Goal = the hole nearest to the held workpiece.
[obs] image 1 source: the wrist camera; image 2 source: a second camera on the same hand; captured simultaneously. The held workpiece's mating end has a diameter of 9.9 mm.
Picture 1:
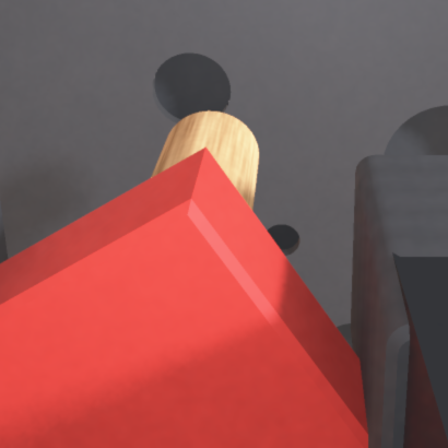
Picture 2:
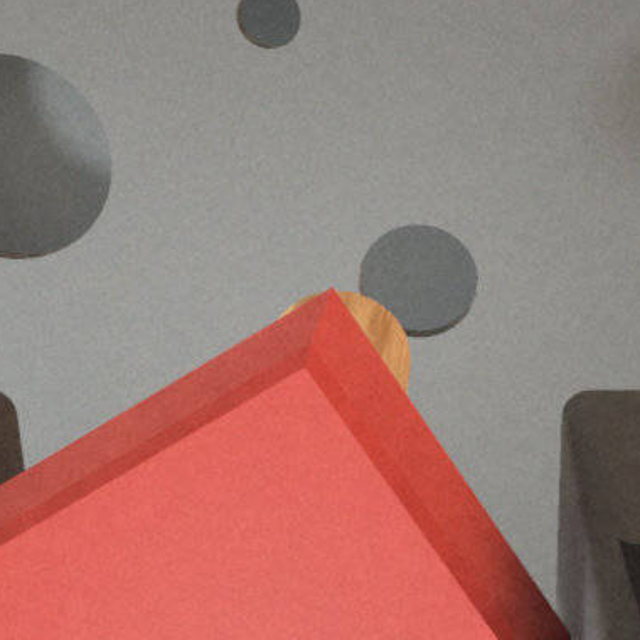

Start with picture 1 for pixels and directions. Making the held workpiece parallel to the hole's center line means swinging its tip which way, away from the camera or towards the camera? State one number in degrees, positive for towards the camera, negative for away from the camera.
-1
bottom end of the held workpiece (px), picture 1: (211, 154)
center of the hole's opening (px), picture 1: (191, 90)
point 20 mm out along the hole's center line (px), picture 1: (163, 160)
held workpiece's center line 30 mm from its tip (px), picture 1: (156, 367)
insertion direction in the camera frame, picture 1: [0.00, -0.30, 0.95]
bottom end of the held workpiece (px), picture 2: (338, 359)
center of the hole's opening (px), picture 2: (418, 281)
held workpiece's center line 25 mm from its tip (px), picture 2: (275, 567)
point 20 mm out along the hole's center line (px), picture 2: (404, 380)
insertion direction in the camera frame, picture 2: [0.00, -0.29, 0.96]
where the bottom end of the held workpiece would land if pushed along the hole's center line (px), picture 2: (363, 276)
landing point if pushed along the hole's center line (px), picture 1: (227, 94)
